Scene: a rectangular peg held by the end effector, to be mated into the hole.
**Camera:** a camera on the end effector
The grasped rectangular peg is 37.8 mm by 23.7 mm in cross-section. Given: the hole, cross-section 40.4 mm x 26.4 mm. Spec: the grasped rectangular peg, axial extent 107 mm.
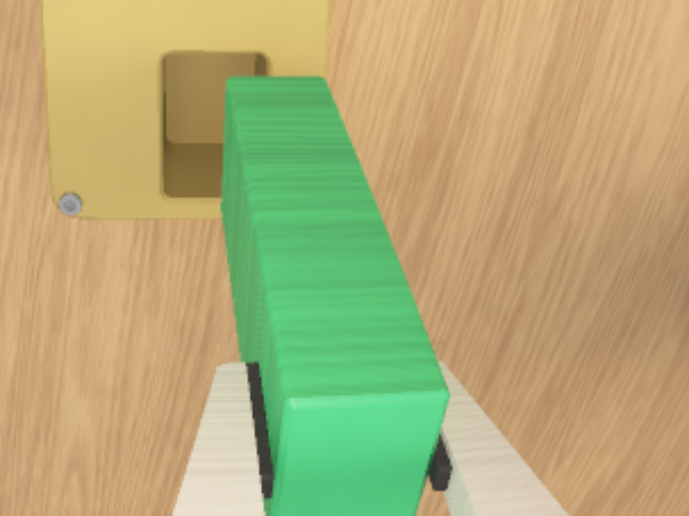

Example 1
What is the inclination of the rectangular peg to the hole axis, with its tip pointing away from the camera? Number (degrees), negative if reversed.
-5
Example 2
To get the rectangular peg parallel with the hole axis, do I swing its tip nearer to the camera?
No
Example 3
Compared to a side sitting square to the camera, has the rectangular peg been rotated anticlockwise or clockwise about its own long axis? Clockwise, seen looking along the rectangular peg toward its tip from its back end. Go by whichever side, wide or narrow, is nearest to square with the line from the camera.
Clockwise
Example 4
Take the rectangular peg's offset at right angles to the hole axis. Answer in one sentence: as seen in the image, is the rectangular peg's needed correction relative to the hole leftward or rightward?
Its needed correction is leftward.
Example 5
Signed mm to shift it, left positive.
14 mm
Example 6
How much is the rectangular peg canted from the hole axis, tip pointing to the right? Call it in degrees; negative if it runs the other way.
-1
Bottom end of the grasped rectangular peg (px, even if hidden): (271, 145)
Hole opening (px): (214, 129)
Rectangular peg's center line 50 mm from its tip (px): (301, 266)
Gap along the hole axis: 13 mm
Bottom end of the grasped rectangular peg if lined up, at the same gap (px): (215, 150)
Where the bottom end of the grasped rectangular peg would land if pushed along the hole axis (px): (267, 124)
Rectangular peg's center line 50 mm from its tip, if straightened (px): (293, 249)
